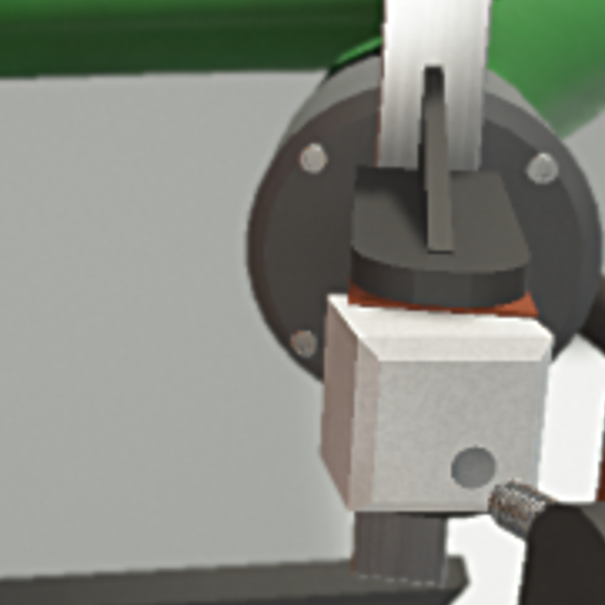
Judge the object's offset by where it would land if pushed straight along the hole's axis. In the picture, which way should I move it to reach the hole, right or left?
right

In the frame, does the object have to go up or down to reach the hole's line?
It has to go down in the frame.

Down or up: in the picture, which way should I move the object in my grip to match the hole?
down

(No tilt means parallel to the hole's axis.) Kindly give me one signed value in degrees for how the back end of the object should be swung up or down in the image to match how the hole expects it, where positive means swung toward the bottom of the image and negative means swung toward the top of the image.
+13°

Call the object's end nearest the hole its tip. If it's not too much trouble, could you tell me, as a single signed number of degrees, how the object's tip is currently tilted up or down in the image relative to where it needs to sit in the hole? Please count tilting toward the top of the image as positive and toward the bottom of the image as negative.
-13°

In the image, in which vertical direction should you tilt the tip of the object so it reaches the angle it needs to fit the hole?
Up
